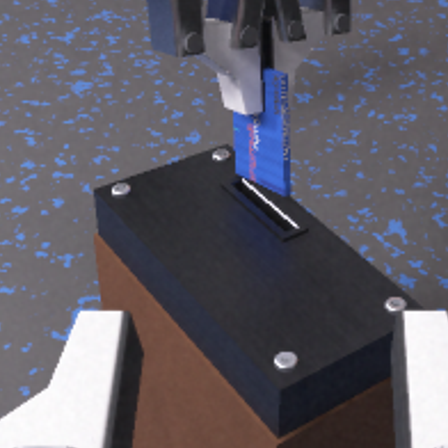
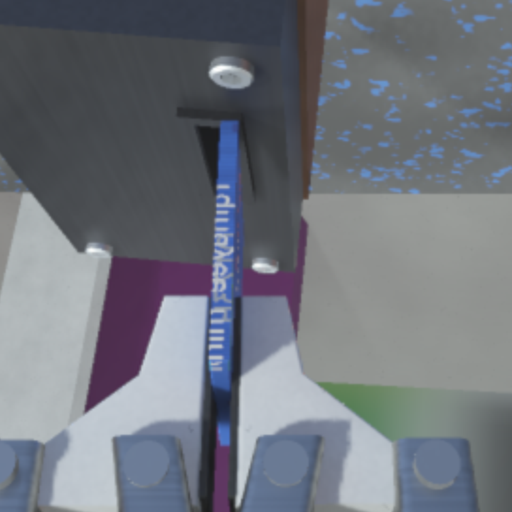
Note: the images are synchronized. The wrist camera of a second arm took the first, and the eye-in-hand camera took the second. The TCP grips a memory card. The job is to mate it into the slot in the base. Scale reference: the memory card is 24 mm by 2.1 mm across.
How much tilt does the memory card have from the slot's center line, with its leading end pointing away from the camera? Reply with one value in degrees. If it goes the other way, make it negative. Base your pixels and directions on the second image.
15
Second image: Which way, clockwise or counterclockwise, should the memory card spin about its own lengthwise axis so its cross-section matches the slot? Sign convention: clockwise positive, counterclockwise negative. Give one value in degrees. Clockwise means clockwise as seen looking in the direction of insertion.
-1
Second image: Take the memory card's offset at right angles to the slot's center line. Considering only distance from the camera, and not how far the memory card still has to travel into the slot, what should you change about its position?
Move it farther from the camera
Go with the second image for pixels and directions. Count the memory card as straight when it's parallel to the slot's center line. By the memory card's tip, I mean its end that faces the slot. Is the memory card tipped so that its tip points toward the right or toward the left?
Its tip points toward the left.
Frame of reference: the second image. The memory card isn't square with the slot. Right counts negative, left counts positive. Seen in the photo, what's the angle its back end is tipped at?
-4°
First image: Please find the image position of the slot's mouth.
(263, 204)
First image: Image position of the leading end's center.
(262, 183)
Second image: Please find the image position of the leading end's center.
(233, 178)
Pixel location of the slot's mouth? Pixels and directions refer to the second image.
(219, 165)
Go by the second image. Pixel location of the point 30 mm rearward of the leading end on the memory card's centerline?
(224, 390)
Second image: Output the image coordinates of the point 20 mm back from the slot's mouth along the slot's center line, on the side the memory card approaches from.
(199, 307)
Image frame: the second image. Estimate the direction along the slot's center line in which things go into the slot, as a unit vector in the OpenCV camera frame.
[0.10, -0.92, 0.37]
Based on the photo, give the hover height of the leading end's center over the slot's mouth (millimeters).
3 mm
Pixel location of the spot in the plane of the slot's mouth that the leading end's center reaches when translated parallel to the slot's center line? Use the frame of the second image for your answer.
(236, 155)
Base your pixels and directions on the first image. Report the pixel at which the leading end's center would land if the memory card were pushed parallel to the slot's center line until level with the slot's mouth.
(262, 193)
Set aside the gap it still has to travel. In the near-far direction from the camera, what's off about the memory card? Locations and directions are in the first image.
It's too far from the camera.
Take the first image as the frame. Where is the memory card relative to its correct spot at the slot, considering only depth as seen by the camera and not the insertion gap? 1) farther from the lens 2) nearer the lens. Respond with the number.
1
